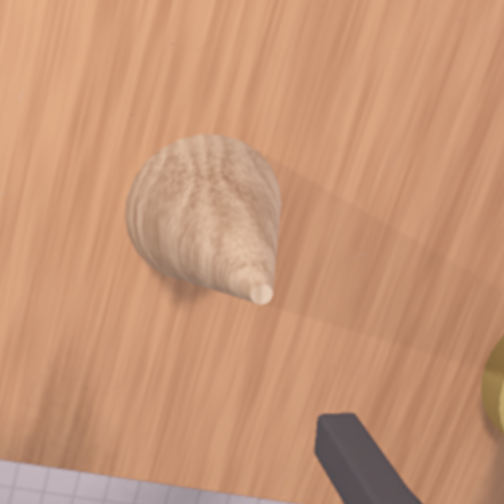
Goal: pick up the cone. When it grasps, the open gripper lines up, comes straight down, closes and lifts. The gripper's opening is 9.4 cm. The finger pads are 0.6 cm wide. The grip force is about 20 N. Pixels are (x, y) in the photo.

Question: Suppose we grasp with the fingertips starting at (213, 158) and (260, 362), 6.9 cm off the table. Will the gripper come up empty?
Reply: No.
